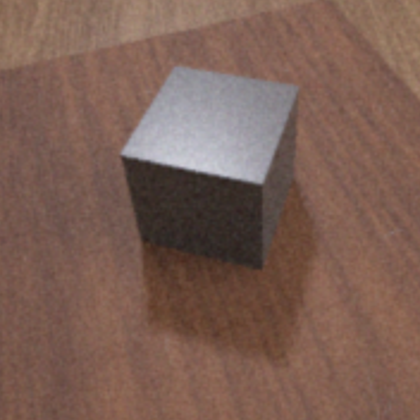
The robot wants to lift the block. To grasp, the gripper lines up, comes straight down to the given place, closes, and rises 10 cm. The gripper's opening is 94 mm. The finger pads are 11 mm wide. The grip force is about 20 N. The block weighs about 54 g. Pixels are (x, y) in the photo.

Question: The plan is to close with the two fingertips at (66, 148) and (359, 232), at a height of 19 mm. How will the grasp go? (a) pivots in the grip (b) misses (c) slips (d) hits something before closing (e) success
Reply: e
